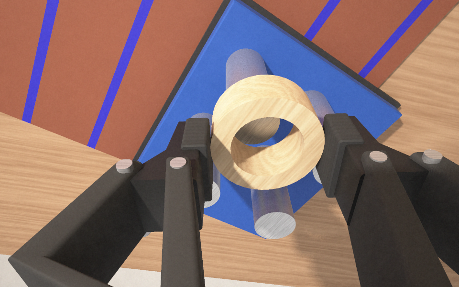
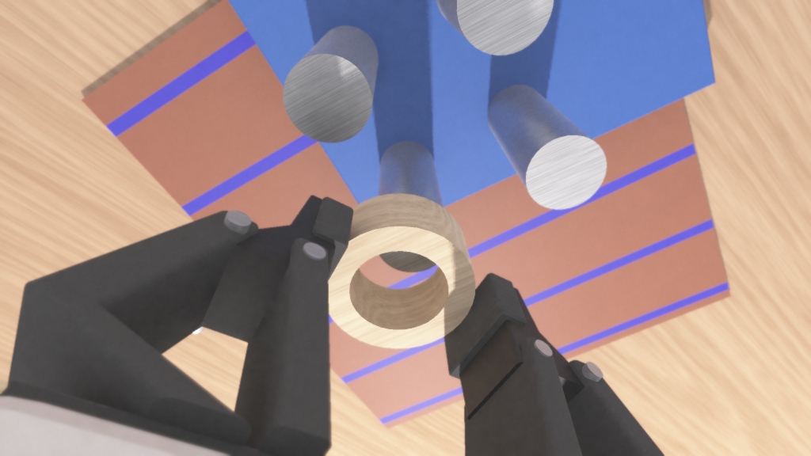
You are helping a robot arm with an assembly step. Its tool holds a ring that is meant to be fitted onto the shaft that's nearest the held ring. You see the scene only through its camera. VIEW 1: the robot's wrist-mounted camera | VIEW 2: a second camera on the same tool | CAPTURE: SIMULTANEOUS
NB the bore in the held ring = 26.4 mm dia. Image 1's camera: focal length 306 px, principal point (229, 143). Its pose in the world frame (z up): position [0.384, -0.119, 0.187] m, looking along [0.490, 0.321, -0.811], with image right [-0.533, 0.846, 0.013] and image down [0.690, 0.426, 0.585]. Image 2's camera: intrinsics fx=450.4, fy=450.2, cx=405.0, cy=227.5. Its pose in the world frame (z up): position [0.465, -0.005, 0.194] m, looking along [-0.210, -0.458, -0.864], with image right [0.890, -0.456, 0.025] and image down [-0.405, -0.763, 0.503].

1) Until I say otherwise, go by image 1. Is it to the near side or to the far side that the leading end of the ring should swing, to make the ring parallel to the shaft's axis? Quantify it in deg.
0°

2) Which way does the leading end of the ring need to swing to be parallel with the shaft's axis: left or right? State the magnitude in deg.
0°

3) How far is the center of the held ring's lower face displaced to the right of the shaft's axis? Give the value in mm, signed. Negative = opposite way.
4

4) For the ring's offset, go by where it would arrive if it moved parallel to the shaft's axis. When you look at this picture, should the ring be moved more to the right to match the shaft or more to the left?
left

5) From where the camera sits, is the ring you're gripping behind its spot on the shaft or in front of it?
In front
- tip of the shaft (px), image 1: (252, 122)
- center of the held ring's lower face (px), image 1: (262, 121)
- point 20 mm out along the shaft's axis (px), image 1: (256, 151)
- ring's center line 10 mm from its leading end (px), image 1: (264, 135)
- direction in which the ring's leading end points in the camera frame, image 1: [-0.01, -0.59, 0.81]
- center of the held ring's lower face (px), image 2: (398, 253)
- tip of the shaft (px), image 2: (412, 242)
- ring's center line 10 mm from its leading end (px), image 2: (398, 273)
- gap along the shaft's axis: 4 mm
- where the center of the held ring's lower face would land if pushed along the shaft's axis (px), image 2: (398, 246)
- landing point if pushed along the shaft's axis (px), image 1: (261, 115)
